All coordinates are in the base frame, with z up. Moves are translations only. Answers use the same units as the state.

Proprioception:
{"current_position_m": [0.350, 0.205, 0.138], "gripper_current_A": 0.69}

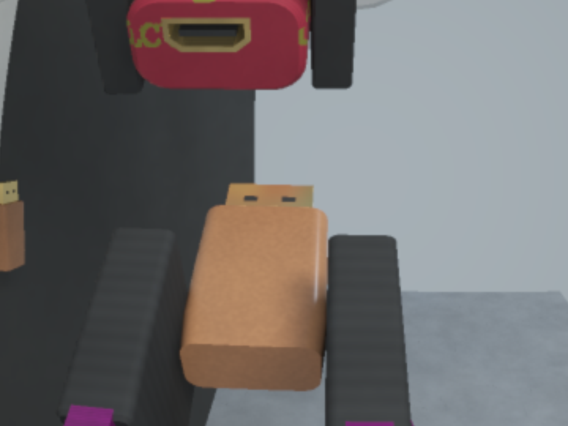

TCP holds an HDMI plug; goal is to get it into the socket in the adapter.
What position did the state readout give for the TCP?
[0.350, 0.205, 0.138]
